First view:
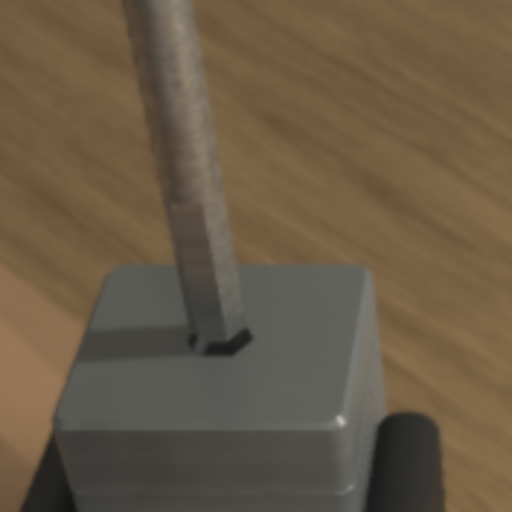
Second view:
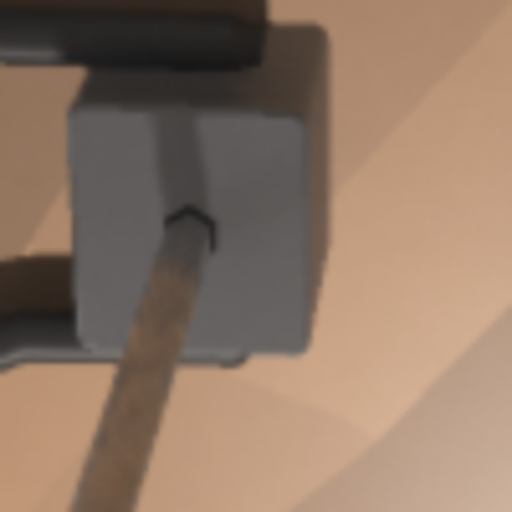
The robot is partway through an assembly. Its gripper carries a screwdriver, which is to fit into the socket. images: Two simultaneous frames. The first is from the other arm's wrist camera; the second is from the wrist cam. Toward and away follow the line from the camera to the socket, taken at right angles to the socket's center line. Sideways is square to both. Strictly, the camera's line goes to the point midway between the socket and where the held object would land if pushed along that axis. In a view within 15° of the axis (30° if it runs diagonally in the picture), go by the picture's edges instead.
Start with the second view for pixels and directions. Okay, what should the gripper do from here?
It's lined up and straight, so slide it straight in.
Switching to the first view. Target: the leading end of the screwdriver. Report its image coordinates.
(217, 328)
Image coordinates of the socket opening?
(219, 338)
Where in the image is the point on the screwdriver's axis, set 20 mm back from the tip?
(161, 26)
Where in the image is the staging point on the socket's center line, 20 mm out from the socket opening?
(163, 38)
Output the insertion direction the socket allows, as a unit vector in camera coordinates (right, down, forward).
[0.00, 0.74, 0.67]
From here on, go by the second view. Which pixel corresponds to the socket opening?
(190, 234)
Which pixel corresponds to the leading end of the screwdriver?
(189, 238)
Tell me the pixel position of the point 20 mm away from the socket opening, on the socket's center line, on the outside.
(159, 332)
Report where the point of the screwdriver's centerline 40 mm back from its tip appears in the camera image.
(120, 452)
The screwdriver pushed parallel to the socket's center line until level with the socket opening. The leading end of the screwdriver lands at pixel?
(190, 234)
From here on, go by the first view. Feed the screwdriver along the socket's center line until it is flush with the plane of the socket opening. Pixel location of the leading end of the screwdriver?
(219, 338)
